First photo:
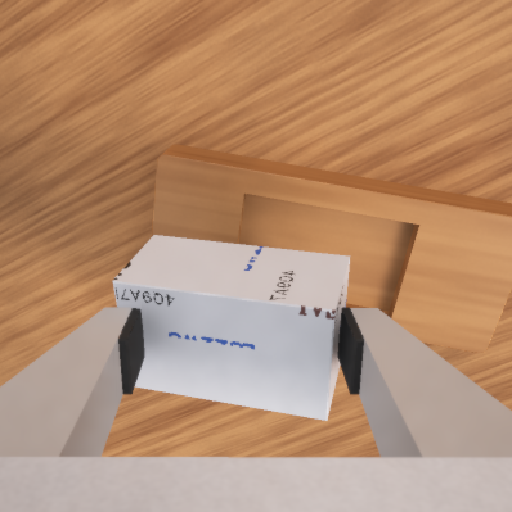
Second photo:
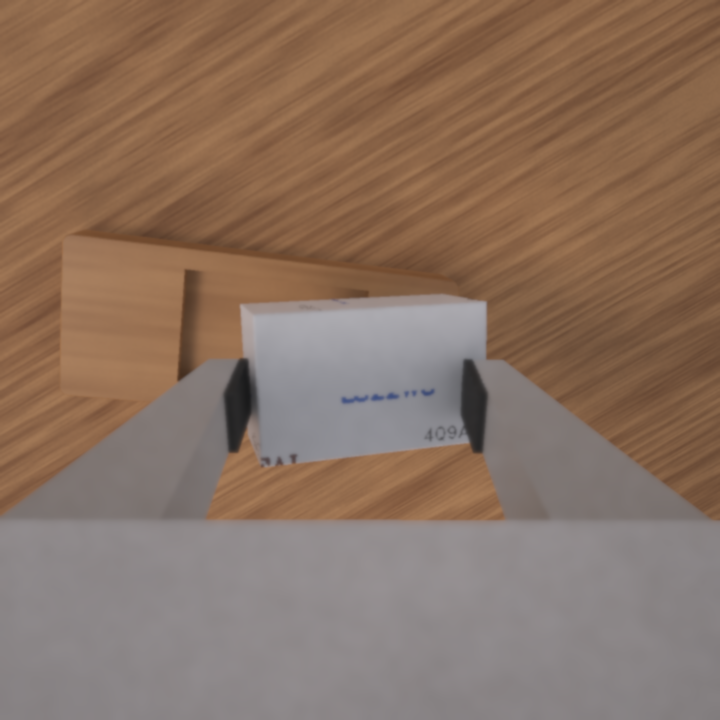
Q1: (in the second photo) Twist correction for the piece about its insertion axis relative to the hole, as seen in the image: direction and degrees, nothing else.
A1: clockwise 8°
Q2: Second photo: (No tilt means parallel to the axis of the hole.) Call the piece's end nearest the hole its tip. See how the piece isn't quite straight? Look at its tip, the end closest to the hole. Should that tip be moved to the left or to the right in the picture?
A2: Right
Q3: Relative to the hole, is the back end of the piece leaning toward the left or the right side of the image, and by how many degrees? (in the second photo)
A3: Toward the right side, 8 degrees
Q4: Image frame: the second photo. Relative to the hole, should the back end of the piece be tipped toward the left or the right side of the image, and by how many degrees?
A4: Toward the left side, 8 degrees
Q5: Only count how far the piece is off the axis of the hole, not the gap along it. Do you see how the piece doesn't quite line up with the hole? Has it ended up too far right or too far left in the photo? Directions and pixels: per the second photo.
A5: It's ended up too far right.
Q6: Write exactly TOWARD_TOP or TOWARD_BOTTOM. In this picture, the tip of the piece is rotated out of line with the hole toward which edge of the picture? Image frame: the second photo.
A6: TOWARD_BOTTOM
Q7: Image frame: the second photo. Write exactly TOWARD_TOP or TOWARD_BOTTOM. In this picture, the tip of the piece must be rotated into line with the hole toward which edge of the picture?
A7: TOWARD_TOP
